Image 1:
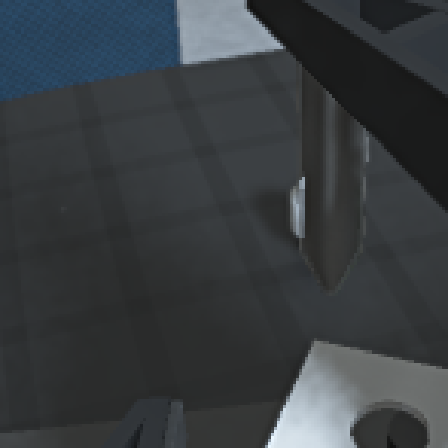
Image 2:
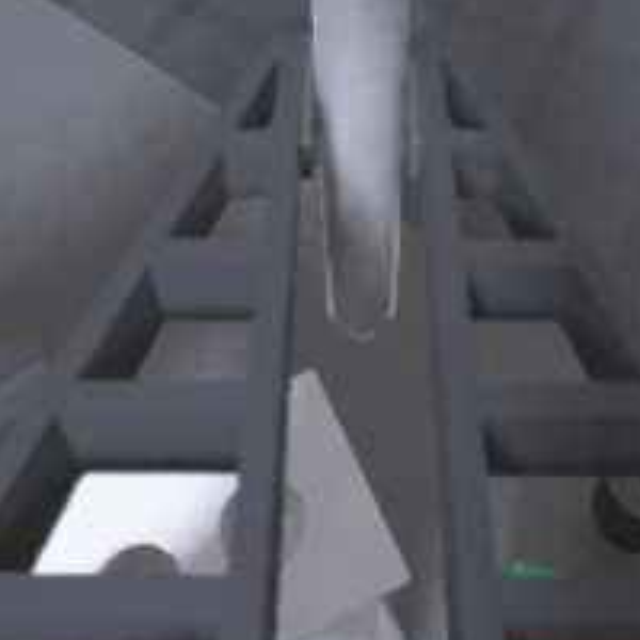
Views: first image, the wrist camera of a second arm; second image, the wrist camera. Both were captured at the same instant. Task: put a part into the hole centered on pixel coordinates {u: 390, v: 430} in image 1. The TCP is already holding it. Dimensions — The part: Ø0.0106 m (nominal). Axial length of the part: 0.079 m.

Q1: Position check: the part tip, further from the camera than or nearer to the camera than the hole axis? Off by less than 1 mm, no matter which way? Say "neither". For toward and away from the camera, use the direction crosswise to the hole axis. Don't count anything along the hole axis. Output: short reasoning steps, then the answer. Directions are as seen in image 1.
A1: Image 1: lower end at (330, 290), hole at (390, 430)
Image 2: lower end at (361, 334), hole at (261, 522)
Let g be the gap along the axis, d the offset away from image 1's camera, and s the offset to the right in image 1
s ≈ -10.7 mm
In image 1 it looks 22.8 mm out along the axis: 0.64 g + 0.77 d + 0.05 s = 22.8
In image 2 it looks 20.5 mm across the axis (right is positive): 0.92 d + 0.4 s = 20.5
Solving: g = 4.1 mm, d = 26.9 mm
Answer: Further

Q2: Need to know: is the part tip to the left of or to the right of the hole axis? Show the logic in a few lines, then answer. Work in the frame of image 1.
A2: Lower end at (330, 290), hole at (390, 430)
Gap along the axis ≈ 4.0 mm
Pushed straight in, it lands at (330, 308)
Its miss has a component of 65.8 px to the left
Scale that way ≈ 6.12 px/mm
Offset = 65.8 / 6.12 = 10.8 mm
Answer: Left

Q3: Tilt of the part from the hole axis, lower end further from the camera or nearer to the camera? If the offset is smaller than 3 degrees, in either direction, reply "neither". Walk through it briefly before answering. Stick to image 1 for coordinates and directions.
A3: If it were straight, the part would be seen about 49° from end-on
It's seen about 49° from end-on
Its upper end leans 49 - 49 = 0°
Answer: neither

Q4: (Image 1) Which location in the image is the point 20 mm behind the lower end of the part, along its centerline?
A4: (331, 195)

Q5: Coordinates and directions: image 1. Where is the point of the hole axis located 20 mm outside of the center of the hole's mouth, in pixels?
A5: (398, 337)

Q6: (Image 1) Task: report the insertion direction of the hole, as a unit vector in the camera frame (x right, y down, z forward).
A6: [0.00, 0.72, 0.69]

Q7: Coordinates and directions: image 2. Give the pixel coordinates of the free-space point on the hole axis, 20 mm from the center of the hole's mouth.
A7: (250, 461)

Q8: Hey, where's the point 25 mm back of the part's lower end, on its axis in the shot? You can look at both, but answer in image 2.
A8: (361, 242)

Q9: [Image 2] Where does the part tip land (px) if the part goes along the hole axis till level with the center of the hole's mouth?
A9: (361, 346)
